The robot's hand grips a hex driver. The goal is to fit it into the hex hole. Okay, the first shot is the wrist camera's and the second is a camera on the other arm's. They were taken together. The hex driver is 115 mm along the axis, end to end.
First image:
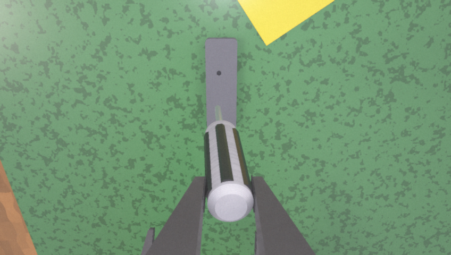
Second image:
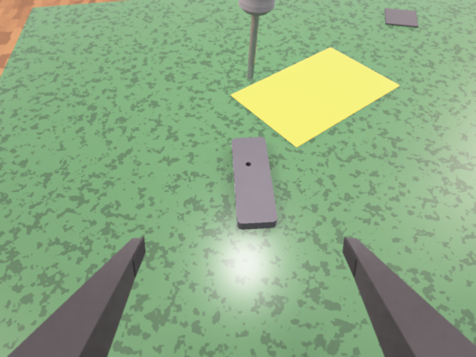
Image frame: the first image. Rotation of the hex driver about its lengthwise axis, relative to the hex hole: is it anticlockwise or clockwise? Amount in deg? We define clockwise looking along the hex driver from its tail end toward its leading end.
Can't tell exactly from this view: somewhere between 44° clockwise and 7° anticlockwise. I'd look again from closer, or from another side.
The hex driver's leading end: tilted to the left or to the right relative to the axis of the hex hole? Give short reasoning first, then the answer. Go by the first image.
Leading end at [217, 107]
50 mm back along its center line: [221, 138]
If it were straight, that would be at [216, 138]
The difference has a component of 5.7 px to the right
At about 1.73 px/mm, that's 5.7 / 1.73 = 3.3 mm
Its tail end leans asin(3.3 / 50) = 4° that way, so its leading end points to the left
Answer: Left
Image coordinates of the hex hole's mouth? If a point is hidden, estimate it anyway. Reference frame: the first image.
[218, 73]
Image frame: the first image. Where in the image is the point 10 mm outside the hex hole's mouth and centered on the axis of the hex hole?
[218, 76]
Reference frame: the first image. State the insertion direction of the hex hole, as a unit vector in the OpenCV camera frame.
[0.00, -0.40, 0.92]
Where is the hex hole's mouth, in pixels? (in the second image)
[248, 164]
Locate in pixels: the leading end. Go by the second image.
[250, 77]
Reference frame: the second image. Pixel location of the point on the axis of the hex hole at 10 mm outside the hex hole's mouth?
[248, 155]
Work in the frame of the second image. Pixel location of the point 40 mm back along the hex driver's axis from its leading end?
[255, 14]
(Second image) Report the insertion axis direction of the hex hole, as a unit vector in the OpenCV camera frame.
[0.01, 0.65, 0.76]
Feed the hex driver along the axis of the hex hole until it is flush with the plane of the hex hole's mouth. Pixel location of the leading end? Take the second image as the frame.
[248, 166]
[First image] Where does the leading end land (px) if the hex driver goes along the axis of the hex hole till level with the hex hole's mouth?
[219, 75]
